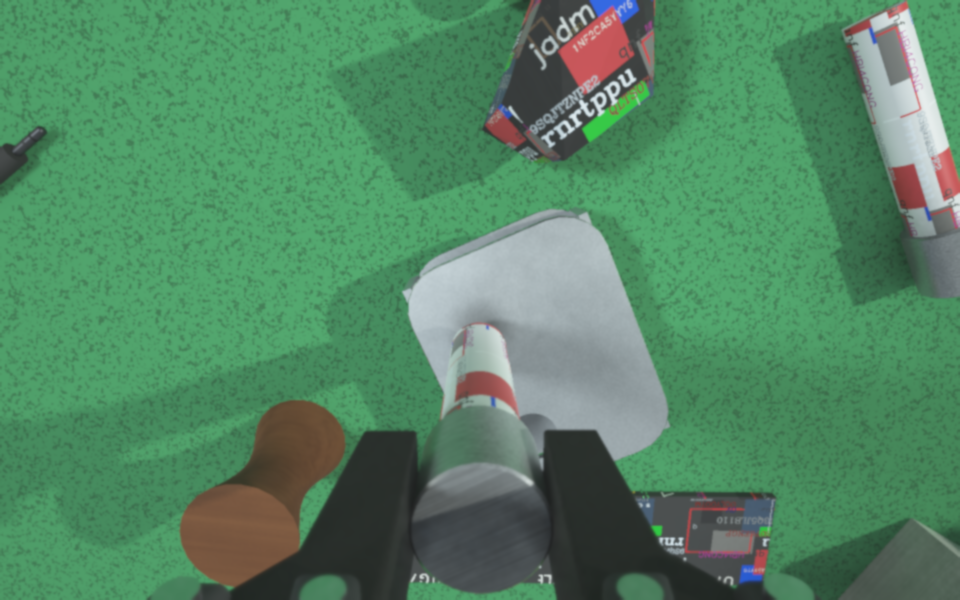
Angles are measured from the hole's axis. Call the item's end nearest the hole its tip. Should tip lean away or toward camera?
toward
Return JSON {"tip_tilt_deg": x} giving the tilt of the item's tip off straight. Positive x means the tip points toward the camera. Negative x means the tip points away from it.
{"tip_tilt_deg": -3}
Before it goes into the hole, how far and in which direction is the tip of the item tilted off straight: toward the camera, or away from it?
3° away from the camera
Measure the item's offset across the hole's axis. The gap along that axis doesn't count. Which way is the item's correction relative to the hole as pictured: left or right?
Right
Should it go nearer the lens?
No
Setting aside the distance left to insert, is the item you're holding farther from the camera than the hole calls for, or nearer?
Nearer
